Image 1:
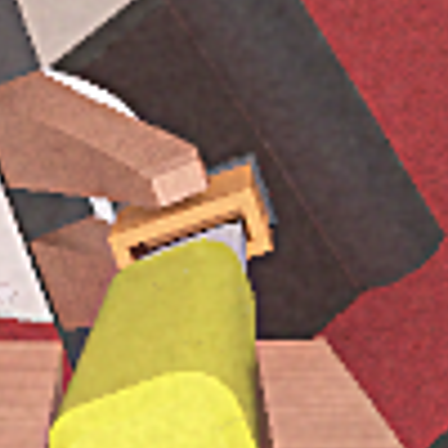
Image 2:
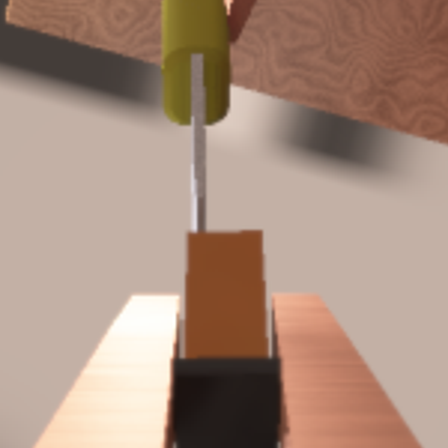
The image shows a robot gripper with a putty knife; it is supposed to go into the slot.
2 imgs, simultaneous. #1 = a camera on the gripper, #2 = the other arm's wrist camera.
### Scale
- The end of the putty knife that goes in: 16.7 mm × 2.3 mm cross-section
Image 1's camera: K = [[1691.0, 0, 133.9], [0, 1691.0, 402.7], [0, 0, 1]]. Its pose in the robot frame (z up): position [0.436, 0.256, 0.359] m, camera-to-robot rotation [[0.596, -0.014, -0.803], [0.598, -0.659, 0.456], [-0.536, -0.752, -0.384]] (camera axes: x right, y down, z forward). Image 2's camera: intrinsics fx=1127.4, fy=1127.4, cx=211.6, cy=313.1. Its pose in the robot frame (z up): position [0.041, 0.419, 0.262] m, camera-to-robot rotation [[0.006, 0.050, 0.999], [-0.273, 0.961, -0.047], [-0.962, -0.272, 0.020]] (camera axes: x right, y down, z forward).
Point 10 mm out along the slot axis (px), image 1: [188, 255]
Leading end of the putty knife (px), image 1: [192, 240]
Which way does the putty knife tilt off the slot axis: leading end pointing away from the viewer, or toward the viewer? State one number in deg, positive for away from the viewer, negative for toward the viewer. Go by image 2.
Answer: 0
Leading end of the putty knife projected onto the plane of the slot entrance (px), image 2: [198, 310]
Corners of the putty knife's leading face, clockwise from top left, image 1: [157, 250], [224, 224], [227, 231], [160, 257]
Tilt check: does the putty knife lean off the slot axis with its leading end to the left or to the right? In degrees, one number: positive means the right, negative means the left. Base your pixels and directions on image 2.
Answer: +1
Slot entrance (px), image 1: [190, 243]
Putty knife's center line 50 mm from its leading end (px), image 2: [196, 82]
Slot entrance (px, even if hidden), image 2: [225, 297]
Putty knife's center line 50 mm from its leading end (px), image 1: [180, 305]
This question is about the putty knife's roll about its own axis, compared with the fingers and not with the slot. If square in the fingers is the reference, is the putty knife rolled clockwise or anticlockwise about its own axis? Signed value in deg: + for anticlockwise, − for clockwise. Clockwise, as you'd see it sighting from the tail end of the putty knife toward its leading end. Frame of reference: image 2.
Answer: +21
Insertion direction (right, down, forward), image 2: [0.00, 0.65, -0.76]
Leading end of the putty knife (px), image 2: [199, 224]
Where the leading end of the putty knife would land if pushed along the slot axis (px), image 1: [195, 215]
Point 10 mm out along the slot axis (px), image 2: [225, 258]
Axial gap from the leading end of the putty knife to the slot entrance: 22.8 mm
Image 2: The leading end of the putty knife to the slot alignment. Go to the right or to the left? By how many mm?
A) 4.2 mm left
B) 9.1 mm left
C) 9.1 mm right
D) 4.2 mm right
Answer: D
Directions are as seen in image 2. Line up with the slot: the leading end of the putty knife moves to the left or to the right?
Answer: Right
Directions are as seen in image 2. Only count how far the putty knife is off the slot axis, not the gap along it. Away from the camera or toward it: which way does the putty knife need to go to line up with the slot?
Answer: toward
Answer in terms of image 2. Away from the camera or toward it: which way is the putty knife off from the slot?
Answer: away
